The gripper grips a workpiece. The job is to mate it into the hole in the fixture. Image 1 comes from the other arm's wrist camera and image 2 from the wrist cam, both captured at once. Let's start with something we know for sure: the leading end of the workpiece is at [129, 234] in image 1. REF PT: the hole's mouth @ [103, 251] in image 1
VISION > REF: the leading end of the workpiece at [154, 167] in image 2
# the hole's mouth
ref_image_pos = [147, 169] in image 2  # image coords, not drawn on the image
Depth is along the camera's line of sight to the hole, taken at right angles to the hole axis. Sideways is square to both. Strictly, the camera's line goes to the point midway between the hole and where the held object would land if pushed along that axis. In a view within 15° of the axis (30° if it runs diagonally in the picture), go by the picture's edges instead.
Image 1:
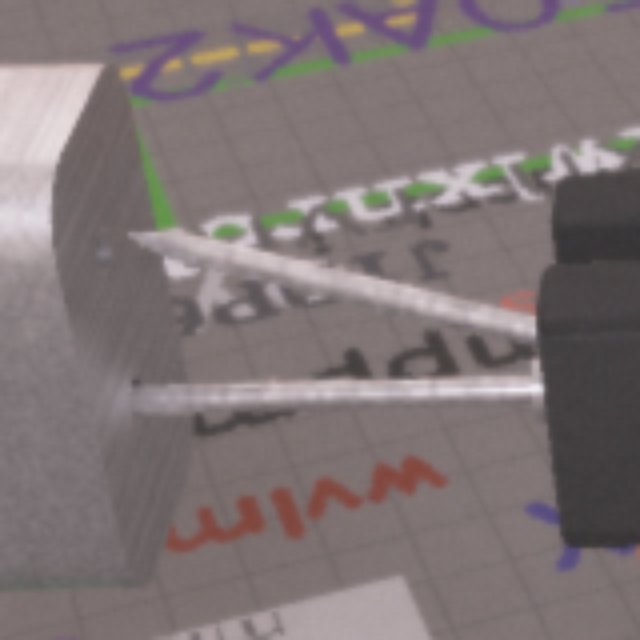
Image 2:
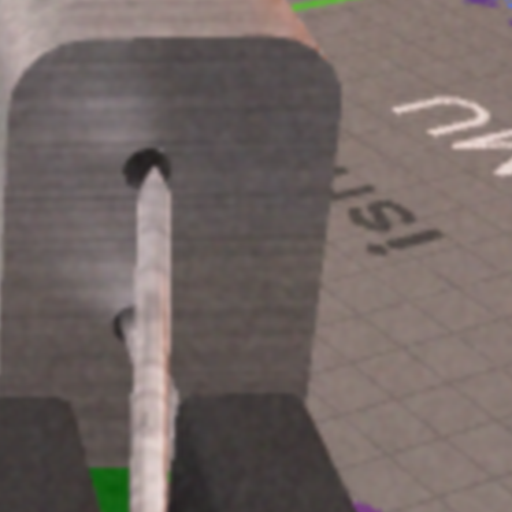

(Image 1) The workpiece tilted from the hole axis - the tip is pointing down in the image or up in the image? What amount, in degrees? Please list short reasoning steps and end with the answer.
Tip at [129, 234]
20 mm back along its center line: [419, 304]
If it were straight, that would be at [431, 227]
The difference has a component of 76.1 px down in the image
At about 15.24 px/mm, that's 76.1 / 15.24 = 5.0 mm
Its tail end leans asin(5.0 / 20) = 14° that way, so its tip points up in the image
Answer: 14° up
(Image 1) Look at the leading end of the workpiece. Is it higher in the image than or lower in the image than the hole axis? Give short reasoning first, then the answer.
Tip at [129, 234], hole at [103, 251]
Gap along the axis ≈ 1.9 mm
Pushed straight in, it lands at [100, 235]
Its miss has a component of 15.8 px up in the image
Scale that way ≈ 15.17 px/mm
Offset = 15.8 / 15.17 = 1.0 mm
Answer: higher
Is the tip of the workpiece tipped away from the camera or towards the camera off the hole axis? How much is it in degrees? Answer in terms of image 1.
5° away
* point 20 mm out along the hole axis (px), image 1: [404, 243]
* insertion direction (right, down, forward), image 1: [-1.00, 0.02, 0.00]
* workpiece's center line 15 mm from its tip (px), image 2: [152, 329]
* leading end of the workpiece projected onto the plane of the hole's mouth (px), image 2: [148, 153]
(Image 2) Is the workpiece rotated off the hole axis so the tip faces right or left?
right
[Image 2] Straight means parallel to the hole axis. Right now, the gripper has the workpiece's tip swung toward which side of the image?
Right
